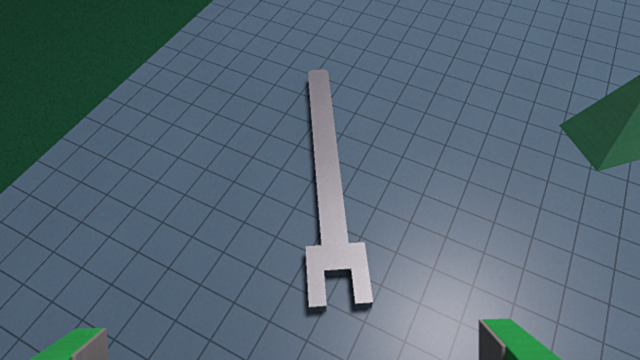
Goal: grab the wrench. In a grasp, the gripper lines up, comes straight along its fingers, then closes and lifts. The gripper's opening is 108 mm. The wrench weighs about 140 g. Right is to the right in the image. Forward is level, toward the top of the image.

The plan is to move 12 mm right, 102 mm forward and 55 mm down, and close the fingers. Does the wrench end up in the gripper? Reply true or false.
false

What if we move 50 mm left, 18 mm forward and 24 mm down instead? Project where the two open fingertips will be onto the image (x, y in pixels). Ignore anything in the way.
[12, 315] and [311, 308]
